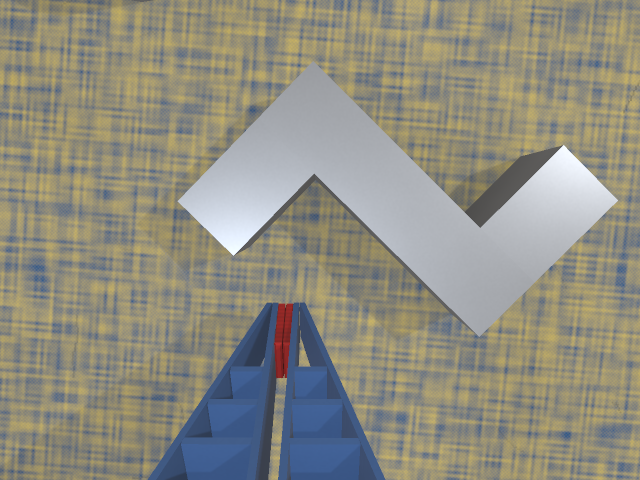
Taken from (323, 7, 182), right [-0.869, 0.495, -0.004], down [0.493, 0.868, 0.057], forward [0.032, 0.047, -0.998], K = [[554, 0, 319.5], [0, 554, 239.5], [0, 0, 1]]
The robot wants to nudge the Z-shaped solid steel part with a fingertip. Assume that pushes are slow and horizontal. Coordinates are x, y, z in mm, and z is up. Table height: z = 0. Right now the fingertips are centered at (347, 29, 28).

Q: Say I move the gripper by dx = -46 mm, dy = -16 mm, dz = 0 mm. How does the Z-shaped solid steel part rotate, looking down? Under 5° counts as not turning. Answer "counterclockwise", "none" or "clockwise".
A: none

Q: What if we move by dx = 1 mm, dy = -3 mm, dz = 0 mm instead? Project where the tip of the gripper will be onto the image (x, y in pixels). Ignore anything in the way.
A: (278, 310)
